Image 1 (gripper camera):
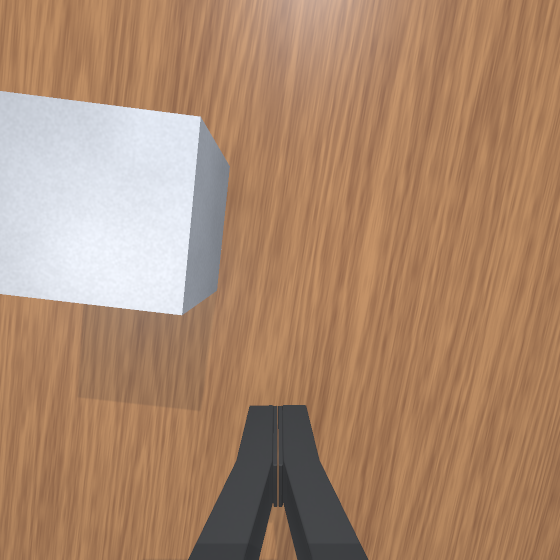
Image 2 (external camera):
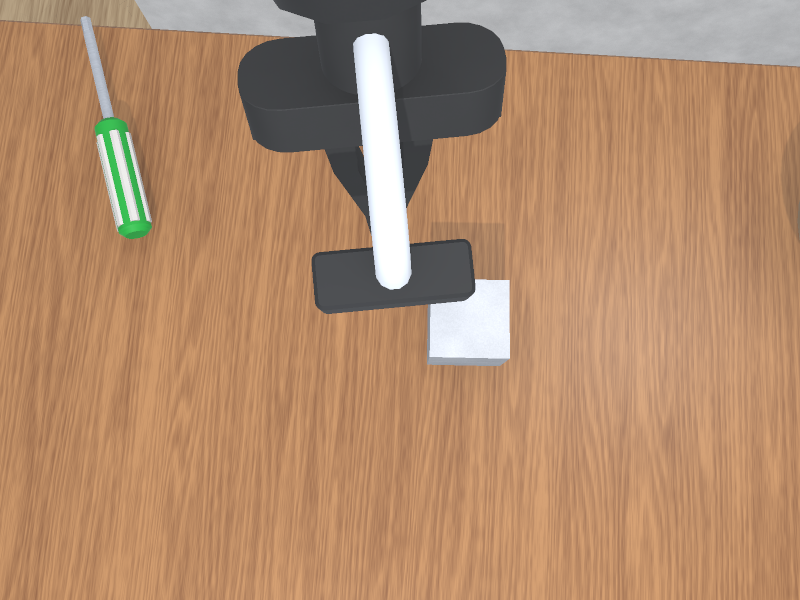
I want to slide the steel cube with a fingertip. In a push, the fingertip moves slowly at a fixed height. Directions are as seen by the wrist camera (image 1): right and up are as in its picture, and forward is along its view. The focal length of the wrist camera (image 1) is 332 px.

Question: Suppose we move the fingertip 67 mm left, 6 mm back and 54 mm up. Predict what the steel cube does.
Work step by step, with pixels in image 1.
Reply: The push goes from (277, 425) to (50, 251).
In image 1, it goes mostly left.
The center of mass is at (134, 216). Projected to the push's height, it's at (149, 219).
The push's line passes below the center of mass.
Pushing left, below the center of mass, turns it clockwise.
Answer: It slides, and turns clockwise by about 25° (seen from above).
